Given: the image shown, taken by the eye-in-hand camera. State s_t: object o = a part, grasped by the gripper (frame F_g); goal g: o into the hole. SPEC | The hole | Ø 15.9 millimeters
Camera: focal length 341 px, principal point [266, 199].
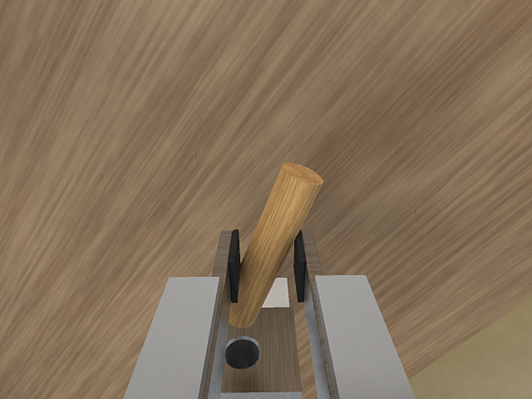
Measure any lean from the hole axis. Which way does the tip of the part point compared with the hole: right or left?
Left

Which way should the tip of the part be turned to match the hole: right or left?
Right

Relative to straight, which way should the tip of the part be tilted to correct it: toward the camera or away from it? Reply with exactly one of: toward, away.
toward
